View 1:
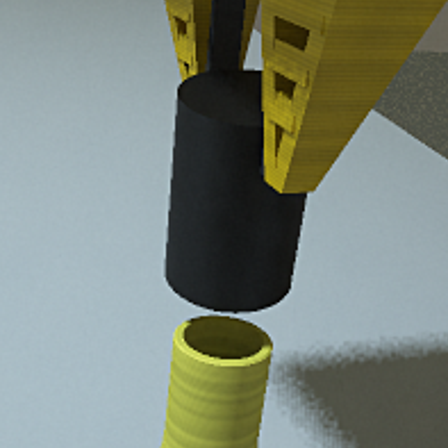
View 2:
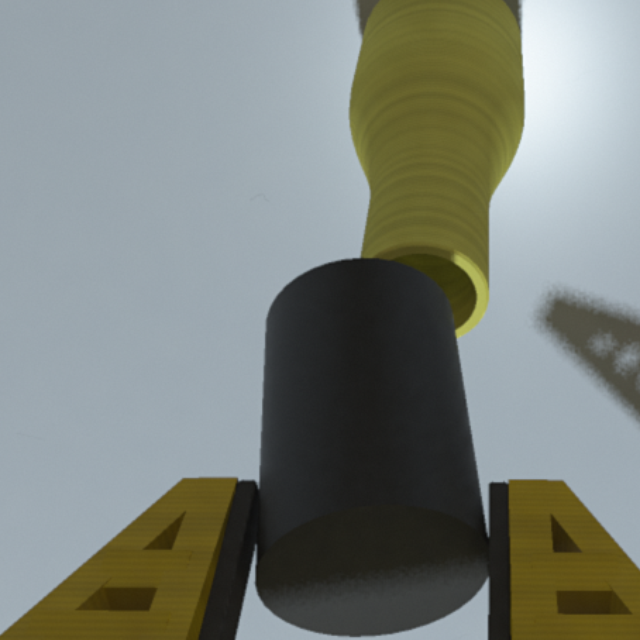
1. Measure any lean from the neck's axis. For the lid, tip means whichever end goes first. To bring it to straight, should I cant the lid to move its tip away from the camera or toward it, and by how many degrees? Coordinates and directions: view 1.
Tip toward the camera, 9°
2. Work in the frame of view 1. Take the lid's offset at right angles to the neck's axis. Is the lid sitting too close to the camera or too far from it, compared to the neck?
Too far
